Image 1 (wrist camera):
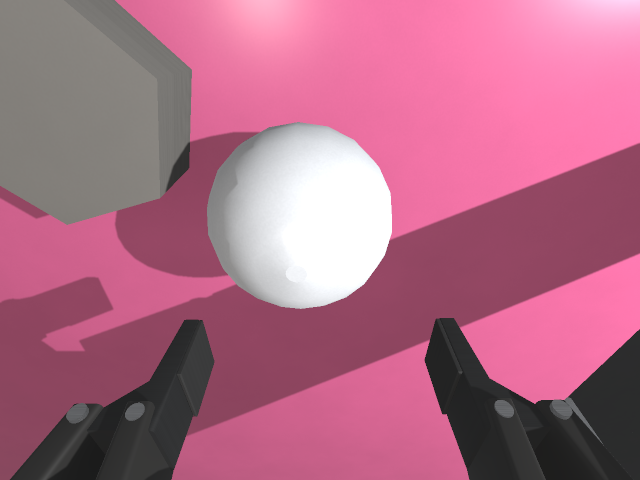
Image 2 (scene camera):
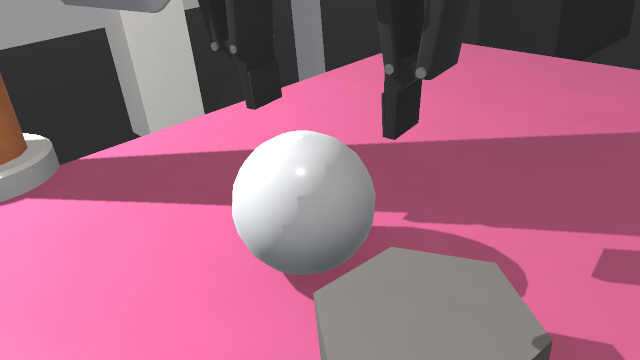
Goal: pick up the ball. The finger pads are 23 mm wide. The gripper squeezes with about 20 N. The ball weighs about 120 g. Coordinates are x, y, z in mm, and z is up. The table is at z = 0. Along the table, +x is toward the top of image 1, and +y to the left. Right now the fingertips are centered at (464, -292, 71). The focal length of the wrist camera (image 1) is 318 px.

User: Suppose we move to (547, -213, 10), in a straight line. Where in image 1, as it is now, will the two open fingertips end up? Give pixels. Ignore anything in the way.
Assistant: (12, 77) and (223, 76)

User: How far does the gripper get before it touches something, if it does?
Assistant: About 31 mm
